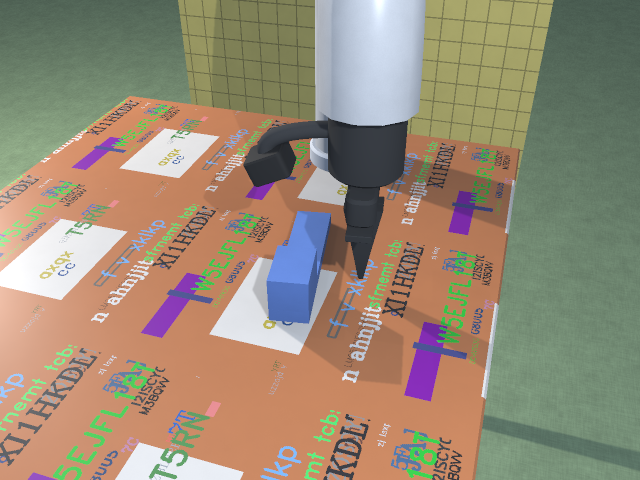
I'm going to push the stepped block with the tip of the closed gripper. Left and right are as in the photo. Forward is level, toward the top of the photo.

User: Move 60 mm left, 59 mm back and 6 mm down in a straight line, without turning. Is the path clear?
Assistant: No
